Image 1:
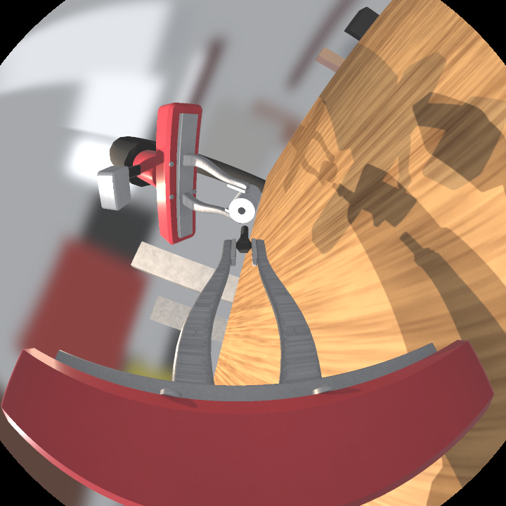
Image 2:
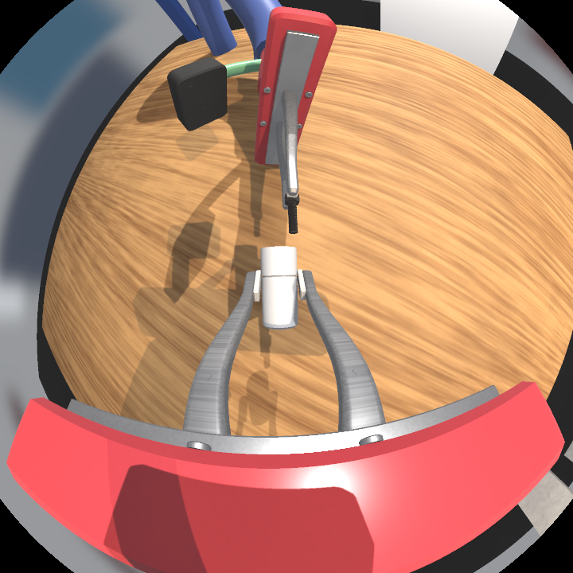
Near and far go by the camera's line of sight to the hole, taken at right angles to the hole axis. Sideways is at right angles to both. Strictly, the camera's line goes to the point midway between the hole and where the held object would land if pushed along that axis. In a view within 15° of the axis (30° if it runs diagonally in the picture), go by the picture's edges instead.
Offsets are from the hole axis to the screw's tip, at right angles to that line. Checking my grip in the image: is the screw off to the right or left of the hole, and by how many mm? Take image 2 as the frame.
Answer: Right, 8 mm
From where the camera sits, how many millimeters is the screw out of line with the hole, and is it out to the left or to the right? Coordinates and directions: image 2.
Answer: 8 mm, to the right
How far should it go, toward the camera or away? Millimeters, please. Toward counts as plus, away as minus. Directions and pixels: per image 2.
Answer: +5 mm
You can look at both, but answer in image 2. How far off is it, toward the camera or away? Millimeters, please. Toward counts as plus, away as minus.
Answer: -5 mm
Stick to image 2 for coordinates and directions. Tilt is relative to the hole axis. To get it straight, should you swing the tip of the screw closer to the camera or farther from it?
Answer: farther
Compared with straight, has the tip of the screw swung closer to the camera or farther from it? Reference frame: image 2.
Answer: closer
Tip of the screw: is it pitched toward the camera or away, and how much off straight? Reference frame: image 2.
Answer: Toward, 9°
